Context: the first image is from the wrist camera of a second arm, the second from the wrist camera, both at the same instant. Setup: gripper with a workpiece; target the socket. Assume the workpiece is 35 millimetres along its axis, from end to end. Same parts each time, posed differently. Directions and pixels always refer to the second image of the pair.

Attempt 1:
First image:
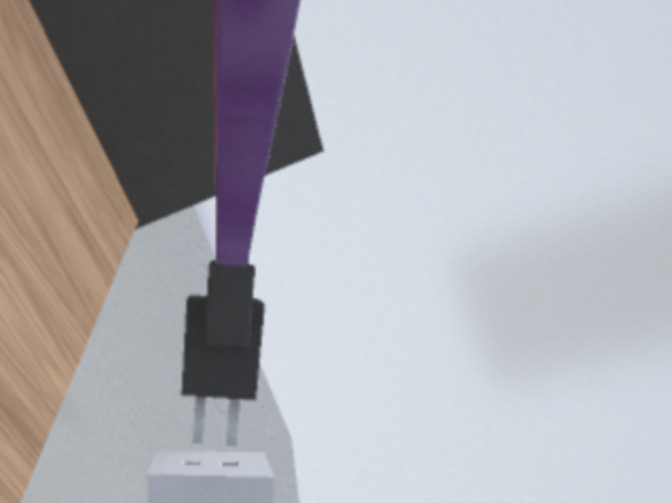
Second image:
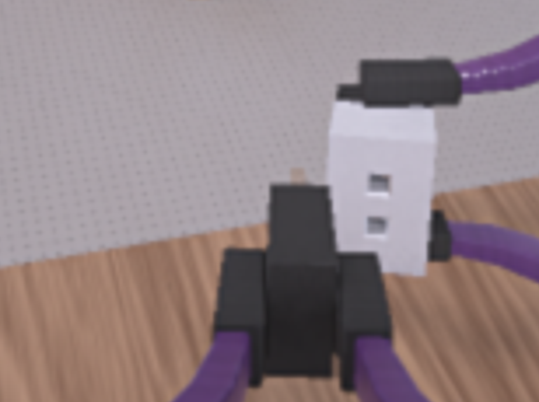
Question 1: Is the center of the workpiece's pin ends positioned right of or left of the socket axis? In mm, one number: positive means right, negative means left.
-13.4
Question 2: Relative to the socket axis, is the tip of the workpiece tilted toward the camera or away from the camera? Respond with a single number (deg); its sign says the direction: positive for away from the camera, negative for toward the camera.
4.0
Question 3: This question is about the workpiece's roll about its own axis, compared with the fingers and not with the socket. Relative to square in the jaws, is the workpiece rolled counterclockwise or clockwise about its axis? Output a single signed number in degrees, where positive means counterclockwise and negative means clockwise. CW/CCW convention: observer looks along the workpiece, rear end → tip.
0.0
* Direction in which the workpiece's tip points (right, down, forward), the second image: [0.05, -0.26, 0.96]
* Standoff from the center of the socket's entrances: 0.8 mm

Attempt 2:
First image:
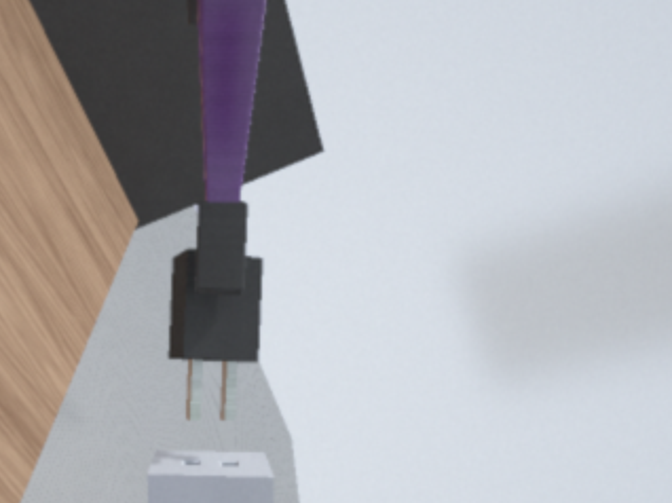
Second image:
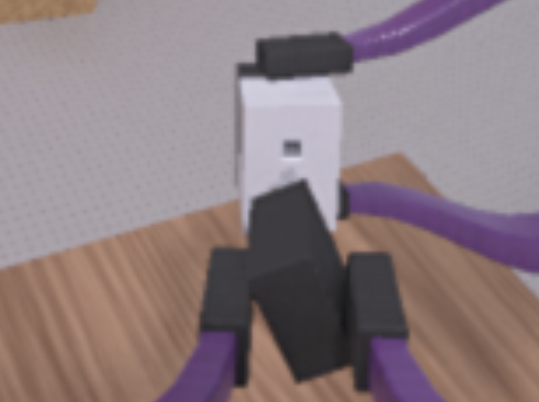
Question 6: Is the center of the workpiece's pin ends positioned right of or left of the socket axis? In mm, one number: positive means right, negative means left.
-0.1
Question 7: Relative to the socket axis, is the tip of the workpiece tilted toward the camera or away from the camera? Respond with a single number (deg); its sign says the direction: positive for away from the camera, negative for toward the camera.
3.7
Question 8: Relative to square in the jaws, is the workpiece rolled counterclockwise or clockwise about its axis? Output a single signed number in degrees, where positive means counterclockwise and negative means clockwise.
24.1
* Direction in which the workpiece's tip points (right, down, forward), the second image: [0.05, -0.26, 0.96]
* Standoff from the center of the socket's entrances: 9.3 mm
